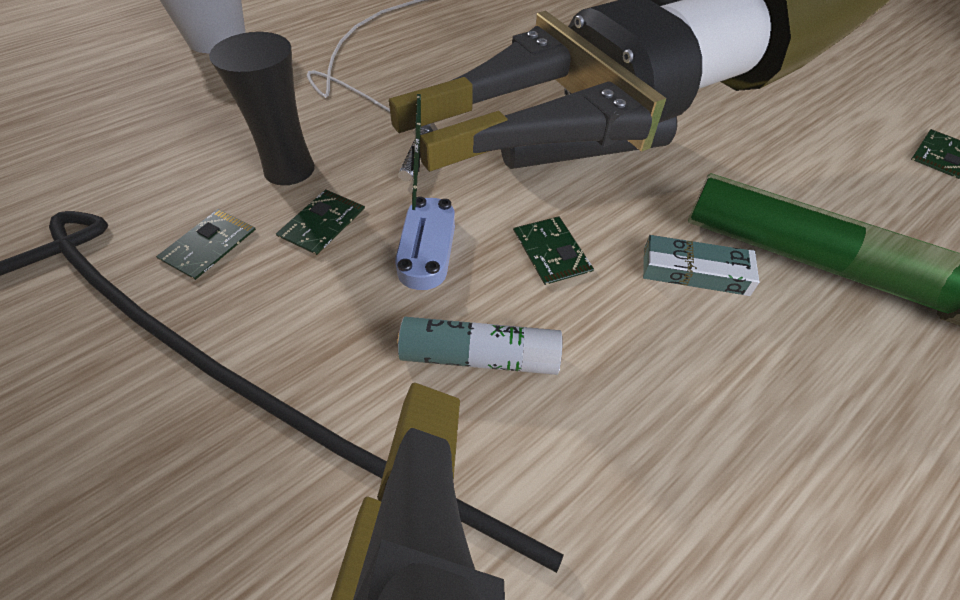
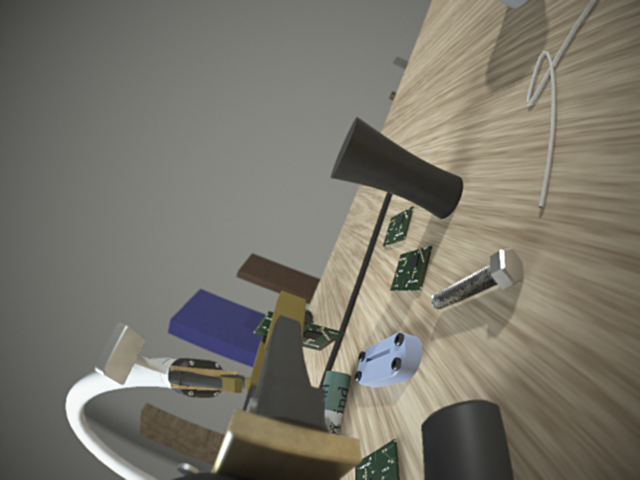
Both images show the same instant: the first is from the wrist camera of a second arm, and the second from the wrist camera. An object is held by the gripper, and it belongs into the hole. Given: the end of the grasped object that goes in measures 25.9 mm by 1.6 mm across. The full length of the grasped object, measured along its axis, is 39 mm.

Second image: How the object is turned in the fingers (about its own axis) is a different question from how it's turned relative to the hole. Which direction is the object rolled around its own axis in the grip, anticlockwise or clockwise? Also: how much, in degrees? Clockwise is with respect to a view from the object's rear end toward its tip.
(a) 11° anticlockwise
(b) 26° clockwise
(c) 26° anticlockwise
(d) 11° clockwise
b

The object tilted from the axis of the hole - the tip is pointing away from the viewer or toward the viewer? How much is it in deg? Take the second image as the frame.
9° away

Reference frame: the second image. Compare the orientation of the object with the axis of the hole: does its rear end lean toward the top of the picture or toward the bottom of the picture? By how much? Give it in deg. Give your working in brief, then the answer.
Tip at (331, 342)
30 mm back along its center line: (277, 328)
If it were straight, that would be at (277, 324)
The difference has a component of 3.5 px toward the bottom of the picture
At about 1.97 px/mm, that's 3.5 / 1.97 = 1.8 mm
Its rear end leans asin(1.8 / 30) = 3° that way, so its tip points toward the top of the picture
Final answer: 3° down

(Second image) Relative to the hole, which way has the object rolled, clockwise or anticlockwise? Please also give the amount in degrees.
9° anticlockwise
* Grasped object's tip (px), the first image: (414, 192)
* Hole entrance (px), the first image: (418, 236)
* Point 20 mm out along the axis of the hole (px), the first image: (415, 205)
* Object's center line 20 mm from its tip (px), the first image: (416, 152)
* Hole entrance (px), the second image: (377, 355)
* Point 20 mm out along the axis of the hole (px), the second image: (344, 346)
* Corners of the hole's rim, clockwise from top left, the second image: (366, 357), (390, 347), (389, 352), (366, 362)
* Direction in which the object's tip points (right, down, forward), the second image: [0.90, 0.34, 0.28]
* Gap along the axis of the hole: 27.4 mm
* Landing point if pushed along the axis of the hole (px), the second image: (377, 355)
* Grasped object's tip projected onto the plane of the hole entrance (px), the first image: (418, 236)
